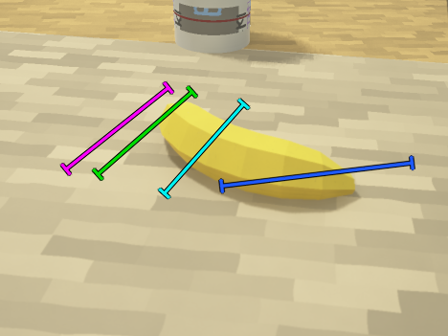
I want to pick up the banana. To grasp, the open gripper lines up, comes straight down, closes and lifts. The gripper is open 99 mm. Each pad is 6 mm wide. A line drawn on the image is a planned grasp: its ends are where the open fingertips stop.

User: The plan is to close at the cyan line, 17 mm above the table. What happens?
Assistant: It slips out of the fingers as they lift.
